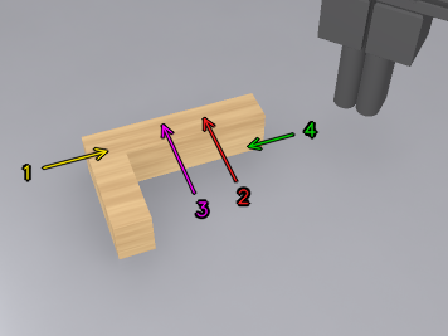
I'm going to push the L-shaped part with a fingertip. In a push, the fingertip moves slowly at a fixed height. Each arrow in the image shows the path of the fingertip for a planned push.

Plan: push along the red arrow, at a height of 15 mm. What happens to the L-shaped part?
It slides, and turns counterclockwise by about 30° (seen from above).
